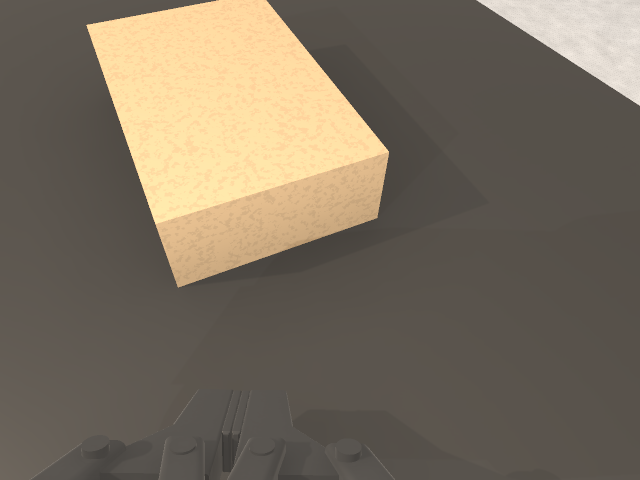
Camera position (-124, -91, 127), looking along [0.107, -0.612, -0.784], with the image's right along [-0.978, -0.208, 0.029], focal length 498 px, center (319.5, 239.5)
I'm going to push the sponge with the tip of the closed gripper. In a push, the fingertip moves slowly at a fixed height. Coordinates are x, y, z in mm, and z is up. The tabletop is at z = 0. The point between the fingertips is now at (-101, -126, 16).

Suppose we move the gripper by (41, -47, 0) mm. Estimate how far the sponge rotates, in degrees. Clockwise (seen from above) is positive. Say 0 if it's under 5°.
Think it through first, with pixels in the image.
The push goes from (242, 408) to (154, 220).
In the image, it goes mostly up.
The center of mass is at (225, 117). Projected to the push's height, it's at (224, 113).
The push's line passes left of the center of mass.
Pushing up, left of the center of mass, turns it clockwise.
Answer: 9
